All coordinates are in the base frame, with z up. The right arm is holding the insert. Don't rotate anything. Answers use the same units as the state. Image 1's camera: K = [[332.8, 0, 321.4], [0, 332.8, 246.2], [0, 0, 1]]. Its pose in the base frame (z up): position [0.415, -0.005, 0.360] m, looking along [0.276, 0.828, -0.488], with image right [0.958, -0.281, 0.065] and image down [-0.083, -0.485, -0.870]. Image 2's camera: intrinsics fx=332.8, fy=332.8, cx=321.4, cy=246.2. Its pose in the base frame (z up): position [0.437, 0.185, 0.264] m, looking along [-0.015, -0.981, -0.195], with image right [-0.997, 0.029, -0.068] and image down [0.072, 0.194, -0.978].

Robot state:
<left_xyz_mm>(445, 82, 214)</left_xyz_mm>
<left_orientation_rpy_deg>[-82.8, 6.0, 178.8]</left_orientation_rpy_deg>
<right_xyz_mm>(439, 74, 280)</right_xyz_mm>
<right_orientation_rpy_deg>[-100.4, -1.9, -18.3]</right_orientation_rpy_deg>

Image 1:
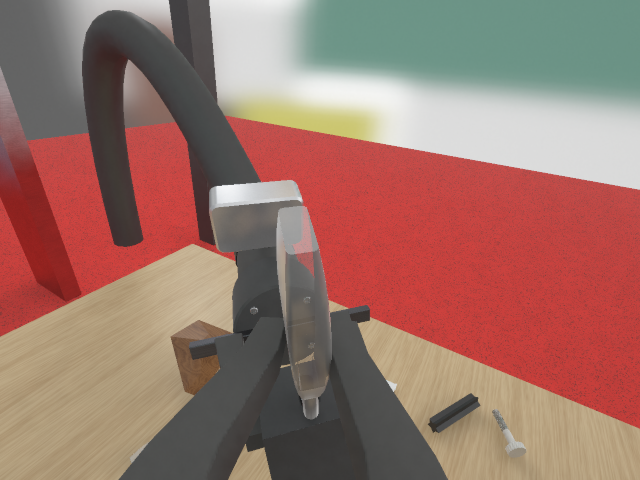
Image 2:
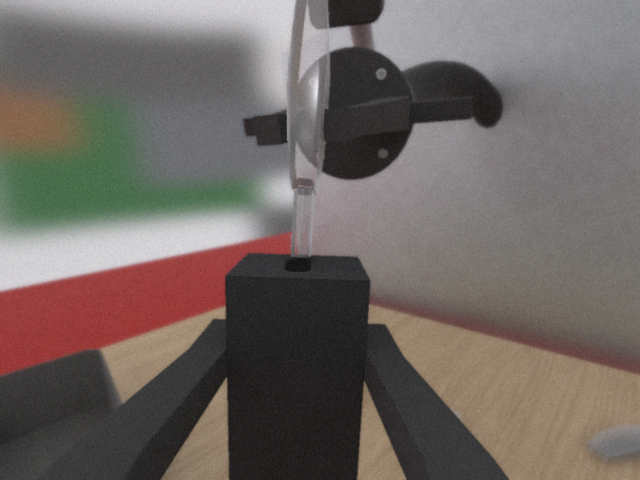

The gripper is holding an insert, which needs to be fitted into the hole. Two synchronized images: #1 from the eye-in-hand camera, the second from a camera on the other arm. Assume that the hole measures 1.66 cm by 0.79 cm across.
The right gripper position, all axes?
(439, 74, 280)

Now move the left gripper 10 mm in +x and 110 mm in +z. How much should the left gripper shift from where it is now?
(10, 0, 110)

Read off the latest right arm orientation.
[-100.4, -1.9, -18.3]
